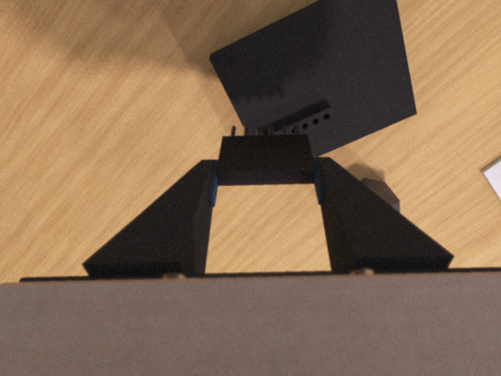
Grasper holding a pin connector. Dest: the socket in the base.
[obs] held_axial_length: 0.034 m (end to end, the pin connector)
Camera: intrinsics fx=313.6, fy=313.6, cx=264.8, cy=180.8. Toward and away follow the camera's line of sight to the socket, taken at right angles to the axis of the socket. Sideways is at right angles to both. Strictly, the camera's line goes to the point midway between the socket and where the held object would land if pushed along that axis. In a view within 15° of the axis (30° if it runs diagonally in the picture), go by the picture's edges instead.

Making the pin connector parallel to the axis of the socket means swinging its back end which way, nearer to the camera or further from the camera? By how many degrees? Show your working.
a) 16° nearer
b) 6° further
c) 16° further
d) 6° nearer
Leading end at [264, 127]
30 mm back along its center line: [265, 171]
If it were straight, that would be at [274, 159]
The difference has a component of 8.0 px further from the camera
At about 2.73 px/mm, that's 8.0 / 2.73 = 2.9 mm
Its back end leans asin(2.9 / 30) = 6° that way, so its leading end points nearer to the camera
Answer: d
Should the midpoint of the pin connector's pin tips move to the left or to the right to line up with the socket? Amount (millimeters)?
13.3 mm right
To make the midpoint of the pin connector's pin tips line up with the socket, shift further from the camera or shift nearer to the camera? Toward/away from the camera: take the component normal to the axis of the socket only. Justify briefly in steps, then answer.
Leading end at [264, 127], socket at [300, 128]
Gap along the axis ≈ 10.6 mm
Pushed straight in, it lands at [262, 118]
Its miss has a component of 25.0 px nearer to the camera
Scale that way ≈ 2.14 px/mm
Offset = 25.0 / 2.14 = 11.7 mm
Answer: further
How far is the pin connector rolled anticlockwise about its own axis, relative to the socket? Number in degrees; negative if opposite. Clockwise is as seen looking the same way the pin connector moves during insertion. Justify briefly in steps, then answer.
Across its leading end, its midline runs from [231, 127] to [297, 126]
Matched to the socket, that would run from [235, 138] to [296, 115]
So it's rolled about 22° clockwise
Answer: -22
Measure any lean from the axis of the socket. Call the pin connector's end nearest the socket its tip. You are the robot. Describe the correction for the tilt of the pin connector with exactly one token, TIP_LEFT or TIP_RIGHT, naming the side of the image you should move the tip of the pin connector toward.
TIP_LEFT
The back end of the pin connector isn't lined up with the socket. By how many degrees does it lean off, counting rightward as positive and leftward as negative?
-8°
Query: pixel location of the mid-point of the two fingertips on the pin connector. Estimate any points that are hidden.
[265, 164]
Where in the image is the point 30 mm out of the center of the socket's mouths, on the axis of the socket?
[316, 157]
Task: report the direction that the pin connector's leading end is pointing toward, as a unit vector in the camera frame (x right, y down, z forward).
[-0.01, -0.62, 0.78]
